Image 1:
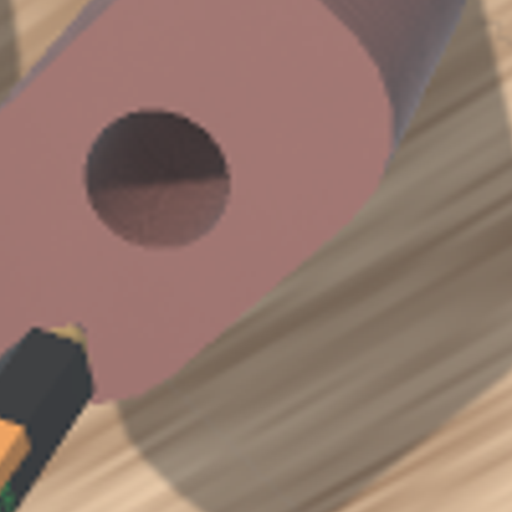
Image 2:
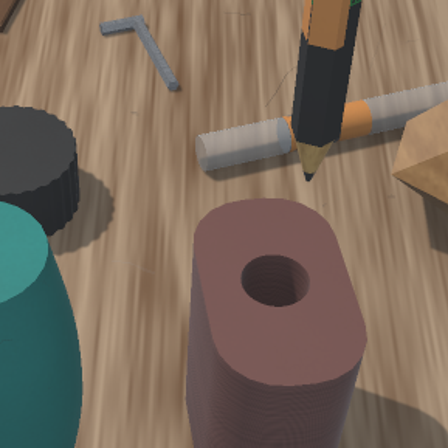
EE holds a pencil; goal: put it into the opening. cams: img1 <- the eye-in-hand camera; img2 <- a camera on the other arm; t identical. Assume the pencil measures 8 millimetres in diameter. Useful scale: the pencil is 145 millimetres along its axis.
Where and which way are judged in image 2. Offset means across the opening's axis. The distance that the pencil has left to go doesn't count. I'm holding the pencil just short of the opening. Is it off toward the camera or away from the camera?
It's off toward the camera.
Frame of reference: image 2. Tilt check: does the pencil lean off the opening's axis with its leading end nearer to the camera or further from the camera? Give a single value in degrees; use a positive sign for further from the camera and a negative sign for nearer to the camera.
-0.7
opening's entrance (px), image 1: [156, 180]
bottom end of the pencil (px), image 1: [79, 328]
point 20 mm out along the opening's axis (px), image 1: [103, 258]
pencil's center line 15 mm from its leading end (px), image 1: [32, 395]
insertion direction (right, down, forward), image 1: [0.35, -0.37, 0.86]
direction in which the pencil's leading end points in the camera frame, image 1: [0.35, -0.34, 0.87]
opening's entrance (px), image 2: [275, 280]
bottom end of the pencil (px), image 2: [308, 180]
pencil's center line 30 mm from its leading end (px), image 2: [330, 21]
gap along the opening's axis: 27.3 mm
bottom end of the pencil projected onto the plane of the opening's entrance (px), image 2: [289, 289]
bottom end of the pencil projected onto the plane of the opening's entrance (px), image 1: [153, 216]
